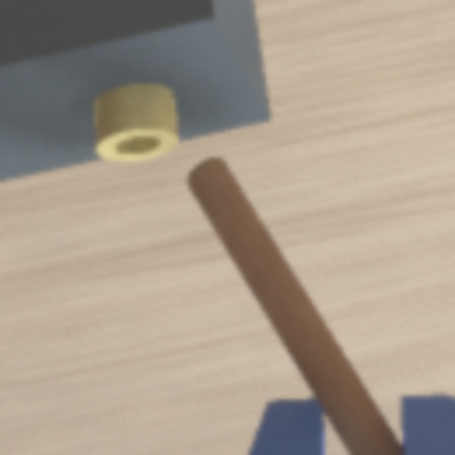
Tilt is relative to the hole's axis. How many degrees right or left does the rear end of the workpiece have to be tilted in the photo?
25° left.
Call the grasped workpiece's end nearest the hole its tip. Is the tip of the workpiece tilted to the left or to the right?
The tip is tilted to the left.
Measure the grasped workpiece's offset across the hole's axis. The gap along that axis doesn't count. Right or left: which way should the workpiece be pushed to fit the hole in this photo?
It should be pushed to the left.
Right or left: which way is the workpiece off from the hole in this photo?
It's off to the right.
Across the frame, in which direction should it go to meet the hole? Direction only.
left
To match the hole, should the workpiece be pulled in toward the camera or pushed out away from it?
Pulled in
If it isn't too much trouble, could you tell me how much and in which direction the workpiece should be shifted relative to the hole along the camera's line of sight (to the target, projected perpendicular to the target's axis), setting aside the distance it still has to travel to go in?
6.2 mm toward the camera
